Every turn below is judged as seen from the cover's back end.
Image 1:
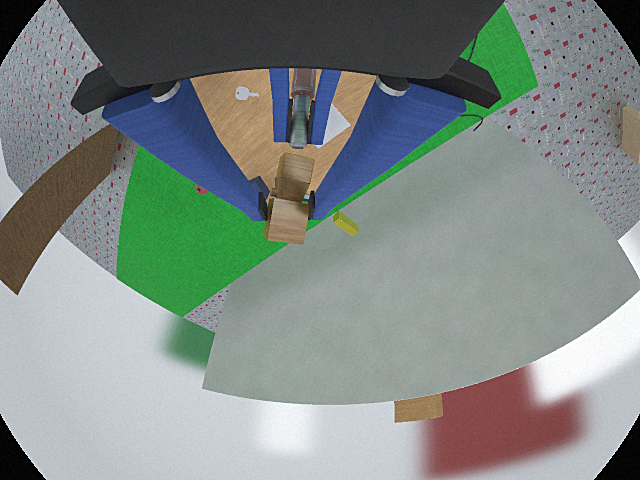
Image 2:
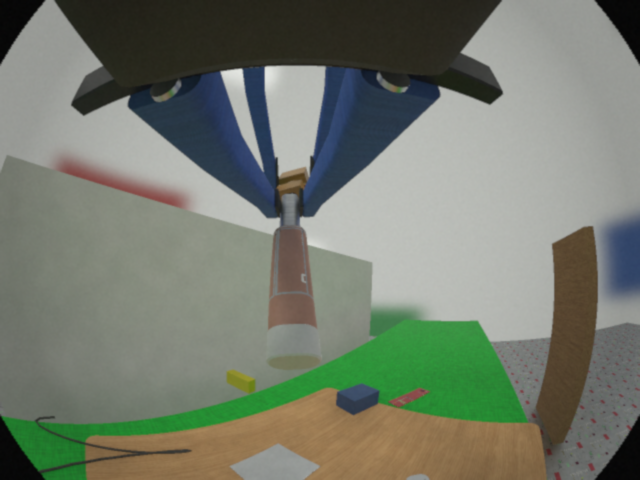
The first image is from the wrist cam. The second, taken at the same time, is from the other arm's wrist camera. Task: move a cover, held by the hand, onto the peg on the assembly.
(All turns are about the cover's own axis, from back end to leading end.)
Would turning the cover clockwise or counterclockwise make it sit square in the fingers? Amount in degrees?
14° counterclockwise
